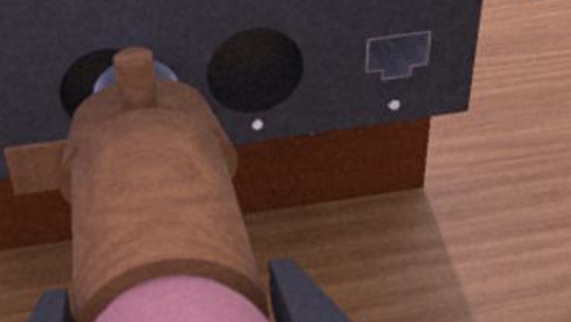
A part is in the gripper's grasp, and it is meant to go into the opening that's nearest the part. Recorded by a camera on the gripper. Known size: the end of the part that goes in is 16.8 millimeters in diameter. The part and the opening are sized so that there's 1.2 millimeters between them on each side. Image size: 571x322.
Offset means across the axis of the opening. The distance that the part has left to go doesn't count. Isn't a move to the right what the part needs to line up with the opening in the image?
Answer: No

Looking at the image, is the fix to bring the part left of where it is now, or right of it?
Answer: The fix is to bring it left.

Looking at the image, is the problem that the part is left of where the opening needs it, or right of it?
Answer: It's right of it.
